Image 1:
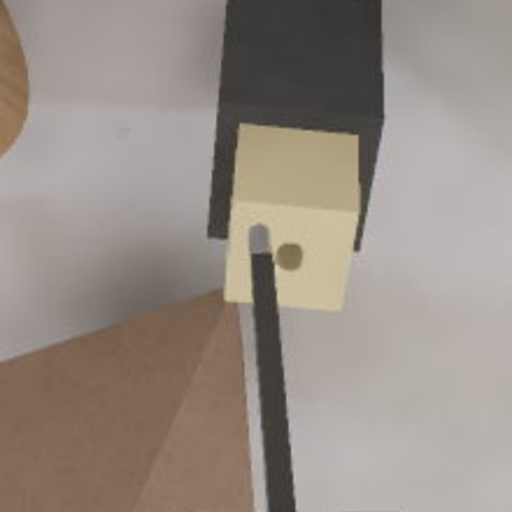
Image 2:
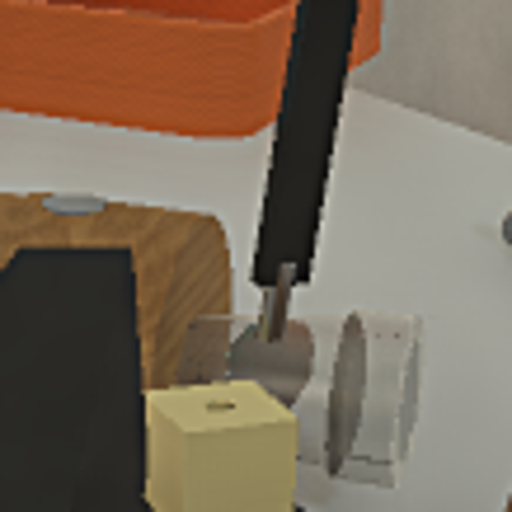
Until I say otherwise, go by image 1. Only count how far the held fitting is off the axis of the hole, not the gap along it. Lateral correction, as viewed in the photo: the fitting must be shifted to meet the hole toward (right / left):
Right

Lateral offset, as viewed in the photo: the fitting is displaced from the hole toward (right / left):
Left

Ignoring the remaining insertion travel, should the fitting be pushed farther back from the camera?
Yes.

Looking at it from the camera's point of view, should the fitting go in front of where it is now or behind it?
behind

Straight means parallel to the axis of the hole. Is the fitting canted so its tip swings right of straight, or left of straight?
Left

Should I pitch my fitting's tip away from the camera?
No.
